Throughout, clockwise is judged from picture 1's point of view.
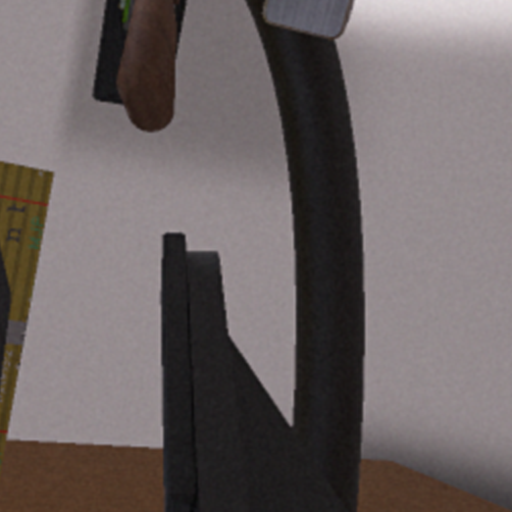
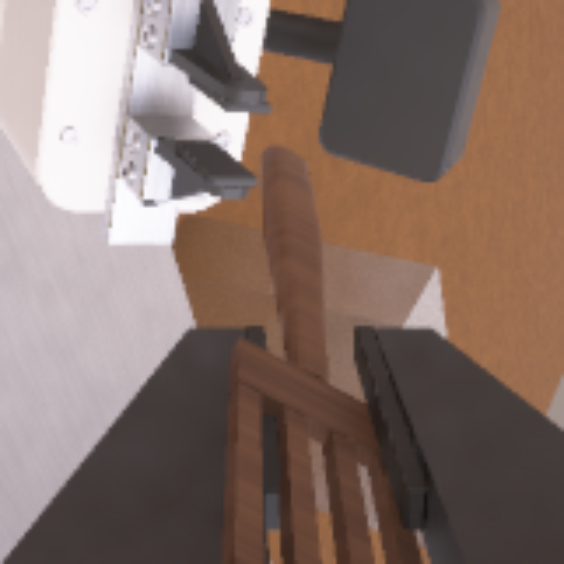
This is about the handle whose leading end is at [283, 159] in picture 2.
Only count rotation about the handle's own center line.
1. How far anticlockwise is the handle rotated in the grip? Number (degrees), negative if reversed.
29
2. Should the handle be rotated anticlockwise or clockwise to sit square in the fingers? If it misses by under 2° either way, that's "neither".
clockwise
